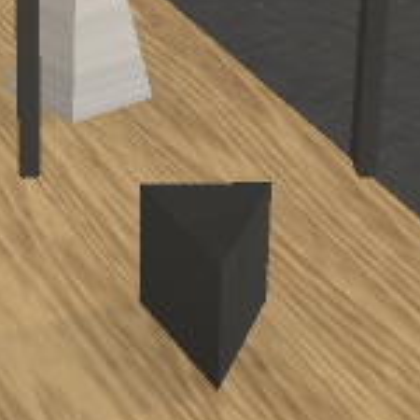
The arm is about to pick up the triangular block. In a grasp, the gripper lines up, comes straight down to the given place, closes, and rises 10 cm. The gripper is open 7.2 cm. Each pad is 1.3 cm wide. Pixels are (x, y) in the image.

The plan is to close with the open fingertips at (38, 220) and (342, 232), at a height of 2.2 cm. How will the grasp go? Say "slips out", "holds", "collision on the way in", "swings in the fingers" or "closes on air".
holds
